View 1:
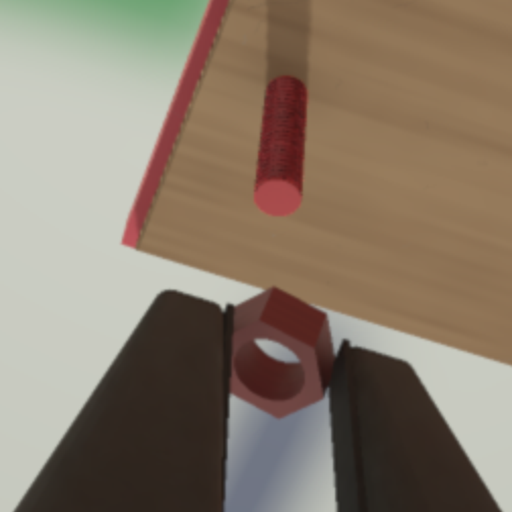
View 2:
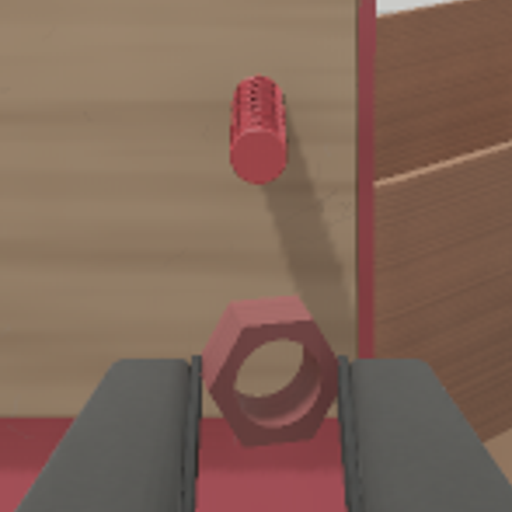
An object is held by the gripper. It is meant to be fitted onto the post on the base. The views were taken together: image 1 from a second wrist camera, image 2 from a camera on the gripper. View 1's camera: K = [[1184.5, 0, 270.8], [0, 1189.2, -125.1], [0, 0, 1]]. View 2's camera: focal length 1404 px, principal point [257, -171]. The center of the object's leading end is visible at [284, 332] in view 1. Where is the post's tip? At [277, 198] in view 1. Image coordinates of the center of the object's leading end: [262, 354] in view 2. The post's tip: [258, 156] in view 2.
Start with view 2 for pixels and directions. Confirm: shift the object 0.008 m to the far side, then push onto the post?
Not yet. That move goes the wrong way. Tilt the object's tail end 14° left, pivoting on its leading end. Shift the object 0.008 m to the near side. Then slide it straight on.

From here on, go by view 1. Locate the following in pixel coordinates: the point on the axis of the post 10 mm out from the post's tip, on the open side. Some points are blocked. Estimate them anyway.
[272, 258]

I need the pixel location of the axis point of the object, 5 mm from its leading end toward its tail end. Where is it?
[269, 369]

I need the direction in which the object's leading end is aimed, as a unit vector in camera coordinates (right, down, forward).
[0.29, -0.33, 0.90]

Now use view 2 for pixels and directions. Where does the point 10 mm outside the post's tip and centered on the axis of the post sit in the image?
[258, 189]

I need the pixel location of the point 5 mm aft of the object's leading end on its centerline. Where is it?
[278, 382]

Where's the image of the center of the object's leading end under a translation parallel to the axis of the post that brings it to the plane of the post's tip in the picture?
[261, 231]

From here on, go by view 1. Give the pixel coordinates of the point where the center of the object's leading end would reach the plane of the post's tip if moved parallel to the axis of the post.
[296, 149]
